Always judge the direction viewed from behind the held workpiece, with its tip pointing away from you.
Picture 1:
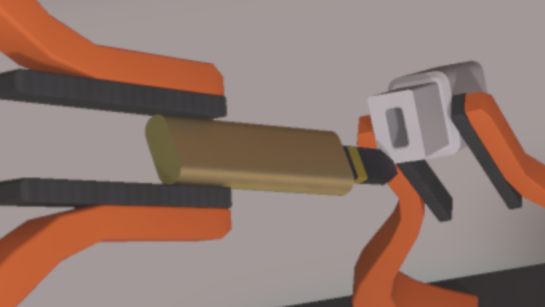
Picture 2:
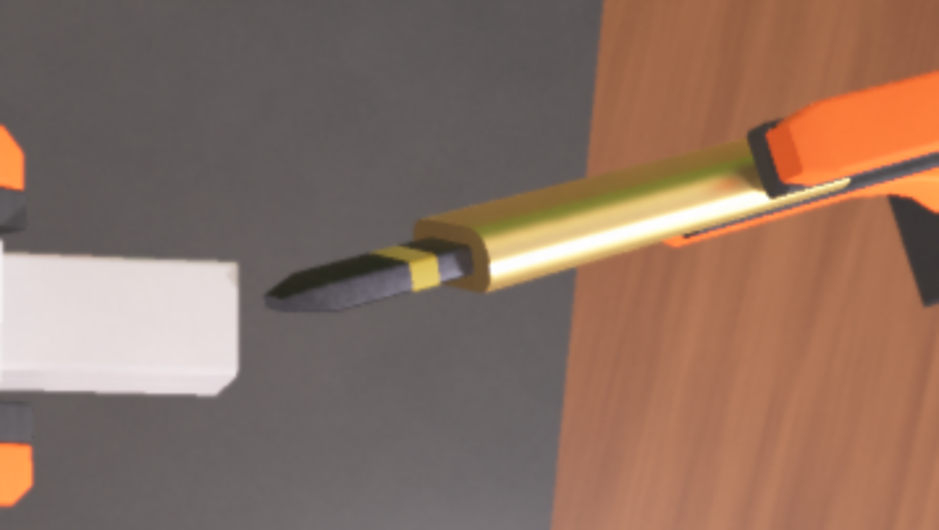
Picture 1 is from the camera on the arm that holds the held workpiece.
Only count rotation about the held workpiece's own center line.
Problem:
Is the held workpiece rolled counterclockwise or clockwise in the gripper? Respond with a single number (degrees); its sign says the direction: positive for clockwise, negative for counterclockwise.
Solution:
-20.8
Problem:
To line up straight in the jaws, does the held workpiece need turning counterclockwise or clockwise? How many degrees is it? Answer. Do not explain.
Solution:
20.8° clockwise
